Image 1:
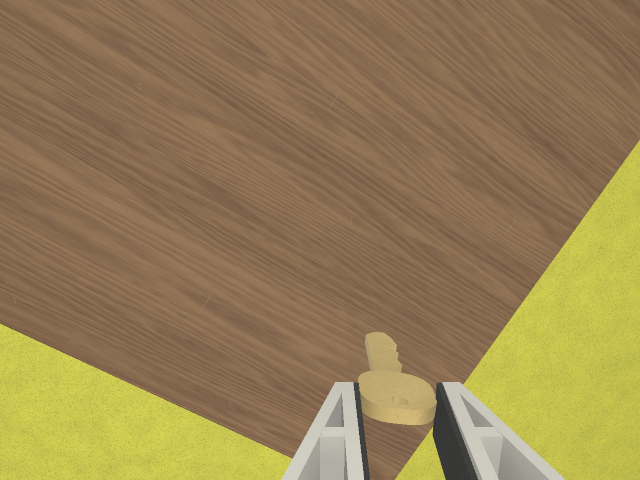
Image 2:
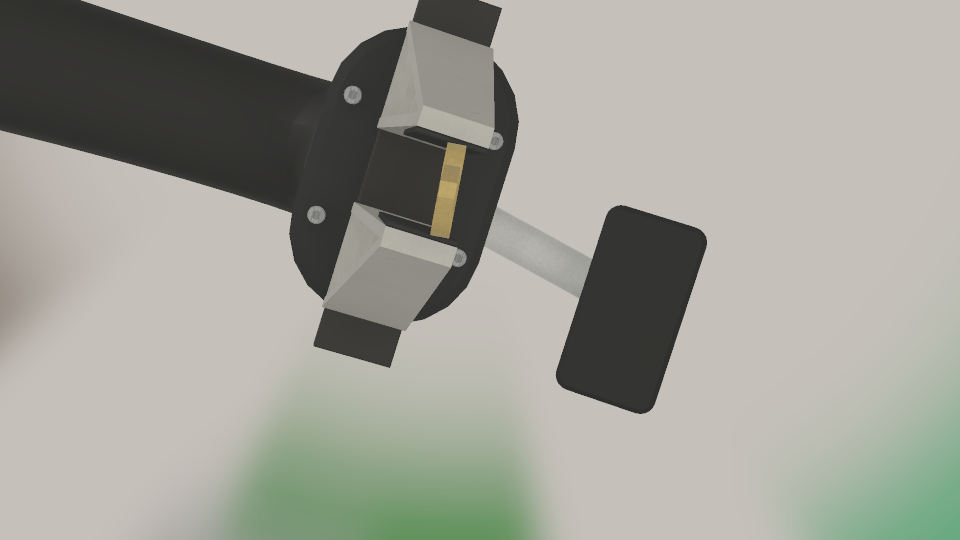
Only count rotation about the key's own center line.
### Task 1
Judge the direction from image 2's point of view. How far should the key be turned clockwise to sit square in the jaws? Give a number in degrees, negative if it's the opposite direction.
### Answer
7

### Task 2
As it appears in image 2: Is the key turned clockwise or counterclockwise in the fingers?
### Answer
counterclockwise

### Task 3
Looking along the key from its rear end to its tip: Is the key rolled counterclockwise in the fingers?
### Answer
no
